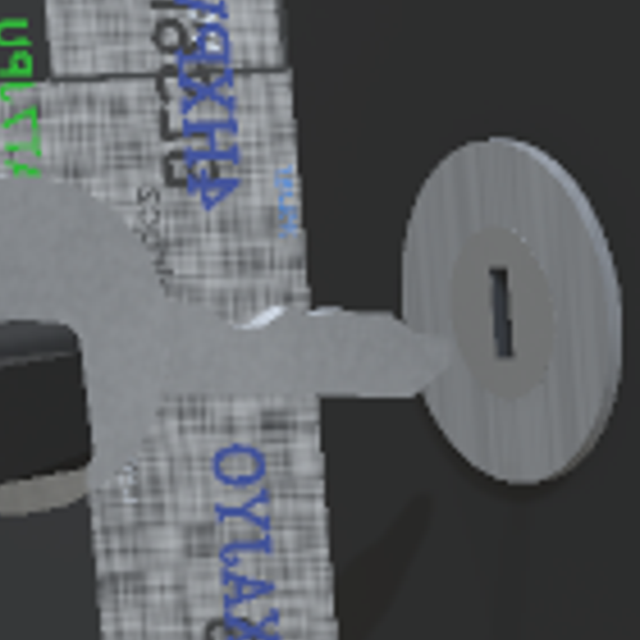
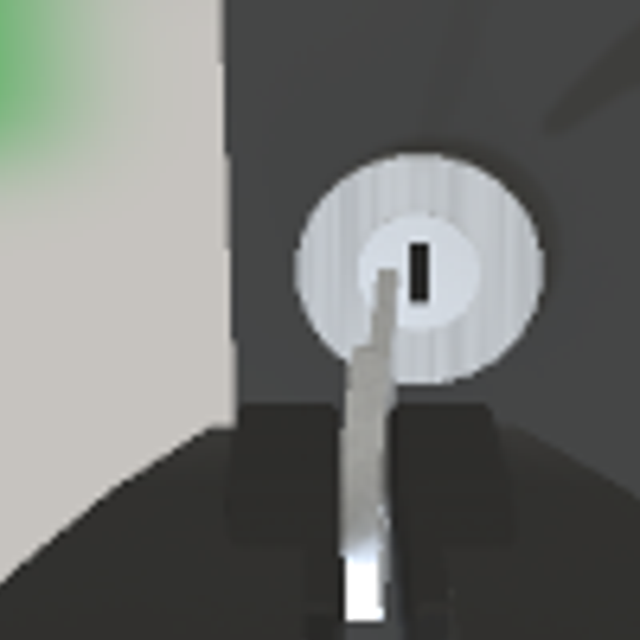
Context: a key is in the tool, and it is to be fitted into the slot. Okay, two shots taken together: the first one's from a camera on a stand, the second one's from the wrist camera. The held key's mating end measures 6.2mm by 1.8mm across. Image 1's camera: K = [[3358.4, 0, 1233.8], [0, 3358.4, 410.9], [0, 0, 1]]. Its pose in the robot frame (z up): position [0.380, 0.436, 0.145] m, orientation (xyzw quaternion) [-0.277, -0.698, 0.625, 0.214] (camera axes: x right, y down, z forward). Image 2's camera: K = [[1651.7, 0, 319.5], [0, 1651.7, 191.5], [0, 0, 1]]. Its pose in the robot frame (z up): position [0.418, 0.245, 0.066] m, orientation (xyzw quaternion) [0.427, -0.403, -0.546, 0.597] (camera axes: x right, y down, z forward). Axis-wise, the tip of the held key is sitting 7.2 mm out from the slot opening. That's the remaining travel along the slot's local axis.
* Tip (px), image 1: [441, 350]
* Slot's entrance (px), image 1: [501, 312]
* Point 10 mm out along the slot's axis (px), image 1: [380, 328]
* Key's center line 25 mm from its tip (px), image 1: [114, 345]
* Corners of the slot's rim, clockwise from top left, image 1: [489, 266], [507, 267], [514, 358], [496, 357]
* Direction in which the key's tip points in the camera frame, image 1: [0.63, 0.00, 0.77]
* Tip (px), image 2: [388, 282]
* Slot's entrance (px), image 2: [418, 272]
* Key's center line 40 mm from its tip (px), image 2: [361, 544]
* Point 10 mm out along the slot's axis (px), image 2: [419, 311]
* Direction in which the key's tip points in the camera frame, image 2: [0.09, -0.43, 0.90]
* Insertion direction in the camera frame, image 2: [0.05, -0.31, 0.95]
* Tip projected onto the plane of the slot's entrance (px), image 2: [389, 256]
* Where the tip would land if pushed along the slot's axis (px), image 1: [528, 339]
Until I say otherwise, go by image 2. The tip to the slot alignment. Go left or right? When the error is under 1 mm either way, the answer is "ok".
Right
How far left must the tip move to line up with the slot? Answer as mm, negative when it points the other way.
-2.9
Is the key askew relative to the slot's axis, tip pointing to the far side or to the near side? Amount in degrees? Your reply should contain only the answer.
Near side, 7.3°
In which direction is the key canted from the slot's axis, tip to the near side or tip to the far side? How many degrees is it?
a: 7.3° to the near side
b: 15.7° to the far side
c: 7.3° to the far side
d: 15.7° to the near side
a
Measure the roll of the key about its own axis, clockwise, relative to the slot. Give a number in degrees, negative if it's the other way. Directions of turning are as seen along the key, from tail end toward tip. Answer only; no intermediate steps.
+1.0
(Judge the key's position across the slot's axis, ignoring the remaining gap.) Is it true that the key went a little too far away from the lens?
No
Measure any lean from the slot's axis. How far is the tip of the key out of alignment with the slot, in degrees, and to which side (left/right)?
2.3 degrees, right
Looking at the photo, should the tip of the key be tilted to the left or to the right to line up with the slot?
To the left.
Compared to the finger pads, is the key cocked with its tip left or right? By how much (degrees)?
Right, 5.0°
